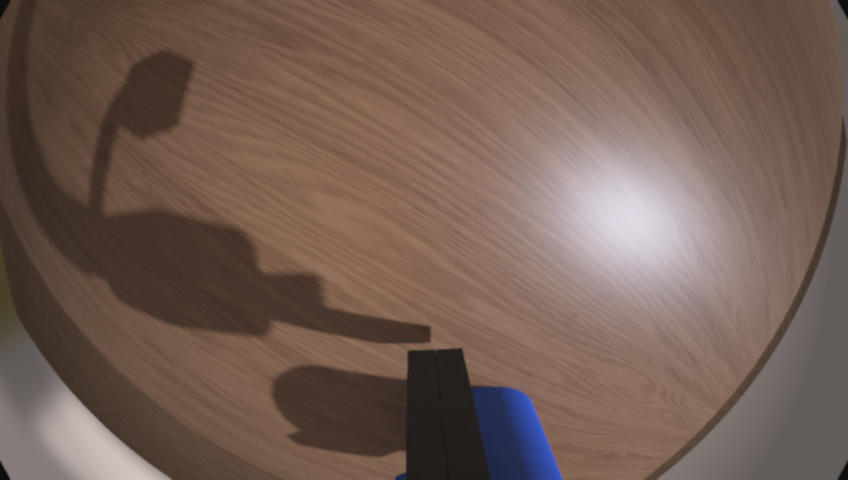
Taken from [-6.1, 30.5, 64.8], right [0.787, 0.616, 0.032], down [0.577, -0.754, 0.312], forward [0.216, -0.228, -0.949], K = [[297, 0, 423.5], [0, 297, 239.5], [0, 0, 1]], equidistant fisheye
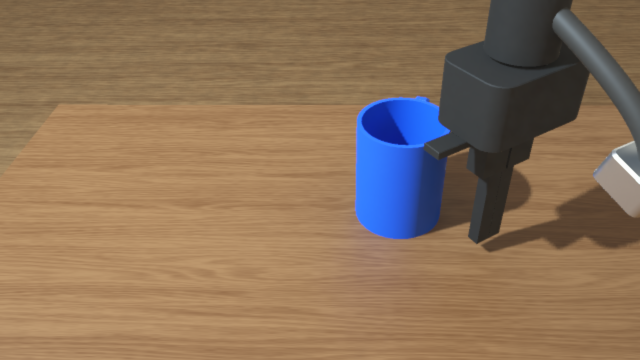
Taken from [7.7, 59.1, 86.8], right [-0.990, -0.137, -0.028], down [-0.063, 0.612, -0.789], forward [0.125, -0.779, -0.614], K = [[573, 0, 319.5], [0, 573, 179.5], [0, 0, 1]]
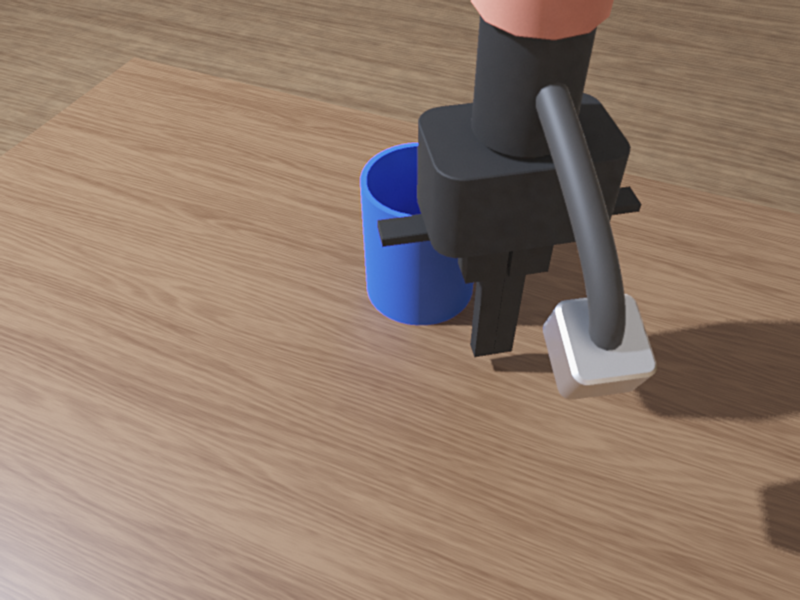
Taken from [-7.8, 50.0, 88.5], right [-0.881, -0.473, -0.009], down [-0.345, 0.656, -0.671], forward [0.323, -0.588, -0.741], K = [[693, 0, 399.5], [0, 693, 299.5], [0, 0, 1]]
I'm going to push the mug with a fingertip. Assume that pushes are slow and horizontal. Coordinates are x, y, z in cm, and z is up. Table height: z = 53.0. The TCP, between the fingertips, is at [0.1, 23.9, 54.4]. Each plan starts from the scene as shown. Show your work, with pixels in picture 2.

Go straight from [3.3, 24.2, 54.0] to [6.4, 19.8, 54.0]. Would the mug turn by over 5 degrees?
Center of mass: [402, 170]
Path: [442, 238] to [405, 201]
Looking along the push, its line passes 0.1 cm right of the center of mass.
That leaves almost no lever to turn it.
Answer: No

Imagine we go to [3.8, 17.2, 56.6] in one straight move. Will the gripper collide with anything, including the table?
Path of the gripper's tip: [483, 235] to [437, 161]
Height above the table: 1.4 cm to 3.6 cm
After 4.6 cm, a finger hits the mug at [441, 192].
Answer: Yes.
